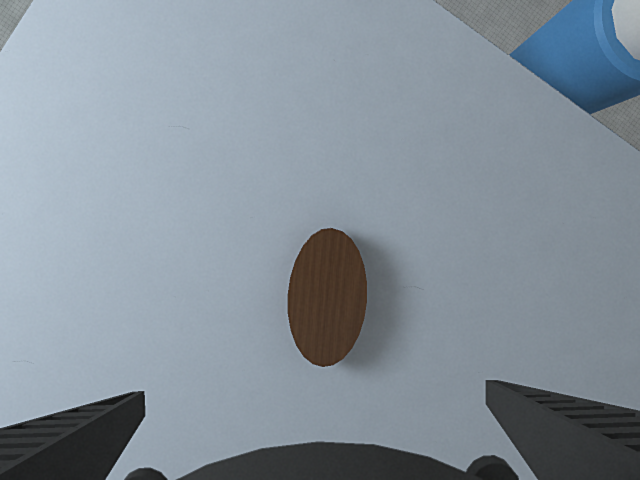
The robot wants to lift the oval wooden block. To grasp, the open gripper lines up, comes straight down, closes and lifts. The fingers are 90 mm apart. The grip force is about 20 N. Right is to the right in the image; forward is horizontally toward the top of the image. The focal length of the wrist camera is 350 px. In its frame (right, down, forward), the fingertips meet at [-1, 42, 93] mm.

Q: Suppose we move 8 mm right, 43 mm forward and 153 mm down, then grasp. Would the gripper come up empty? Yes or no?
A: Yes

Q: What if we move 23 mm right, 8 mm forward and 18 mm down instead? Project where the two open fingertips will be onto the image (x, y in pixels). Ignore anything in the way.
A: [247, 349] and [531, 341]

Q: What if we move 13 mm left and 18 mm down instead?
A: [132, 373] and [418, 364]

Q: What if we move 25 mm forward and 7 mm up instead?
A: [128, 316] and [501, 305]

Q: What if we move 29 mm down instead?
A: [185, 360] and [445, 352]

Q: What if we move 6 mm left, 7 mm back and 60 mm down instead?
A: [197, 347] and [403, 341]

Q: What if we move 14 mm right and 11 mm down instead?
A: [210, 384] and [514, 374]
